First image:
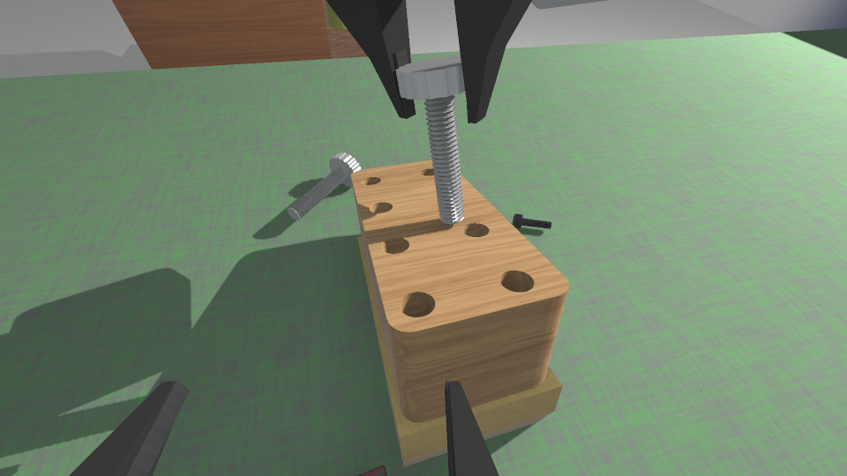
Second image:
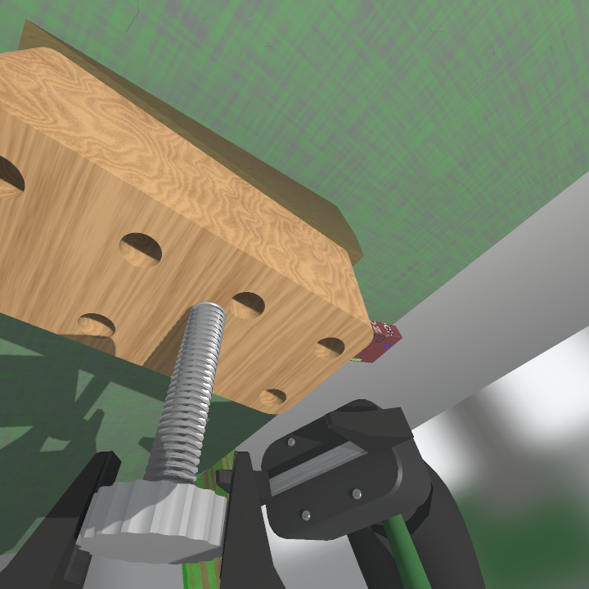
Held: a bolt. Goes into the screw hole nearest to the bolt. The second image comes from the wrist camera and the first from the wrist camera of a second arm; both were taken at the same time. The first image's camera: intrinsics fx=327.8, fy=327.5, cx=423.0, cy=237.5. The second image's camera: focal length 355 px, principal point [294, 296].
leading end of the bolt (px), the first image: [452, 217]
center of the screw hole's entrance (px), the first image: [475, 229]
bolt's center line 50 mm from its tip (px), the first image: [440, 108]
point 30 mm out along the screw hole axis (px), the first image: [478, 167]
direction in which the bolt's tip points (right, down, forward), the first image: [0.14, 0.80, 0.58]
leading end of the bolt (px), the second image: [208, 313]
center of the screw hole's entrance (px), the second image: [247, 306]
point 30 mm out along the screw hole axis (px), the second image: [241, 376]
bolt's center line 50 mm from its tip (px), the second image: [172, 469]
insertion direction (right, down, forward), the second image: [-0.05, -0.62, 0.78]
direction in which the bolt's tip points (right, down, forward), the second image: [0.00, -0.69, 0.72]
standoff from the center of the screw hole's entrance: 2.7 mm
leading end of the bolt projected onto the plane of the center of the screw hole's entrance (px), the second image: [209, 307]
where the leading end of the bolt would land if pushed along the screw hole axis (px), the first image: [452, 222]

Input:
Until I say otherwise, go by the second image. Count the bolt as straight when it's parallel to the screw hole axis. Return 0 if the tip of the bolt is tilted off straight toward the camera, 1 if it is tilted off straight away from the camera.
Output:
0

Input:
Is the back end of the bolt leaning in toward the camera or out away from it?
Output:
away

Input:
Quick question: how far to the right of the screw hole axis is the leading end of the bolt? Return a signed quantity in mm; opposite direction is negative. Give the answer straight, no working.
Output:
-12.3

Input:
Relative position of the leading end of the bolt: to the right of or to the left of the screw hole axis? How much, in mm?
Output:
left, 12.3 mm

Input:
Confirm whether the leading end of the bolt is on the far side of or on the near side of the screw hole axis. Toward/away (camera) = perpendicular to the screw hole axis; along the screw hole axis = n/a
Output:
far side

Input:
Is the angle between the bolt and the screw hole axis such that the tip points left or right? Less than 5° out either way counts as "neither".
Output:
neither

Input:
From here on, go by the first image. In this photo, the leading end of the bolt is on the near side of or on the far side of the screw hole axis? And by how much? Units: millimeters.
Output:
far side, 6.1 mm

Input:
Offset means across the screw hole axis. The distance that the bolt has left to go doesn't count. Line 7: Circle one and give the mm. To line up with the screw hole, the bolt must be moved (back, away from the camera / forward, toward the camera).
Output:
Forward, toward the camera, 6.1 mm
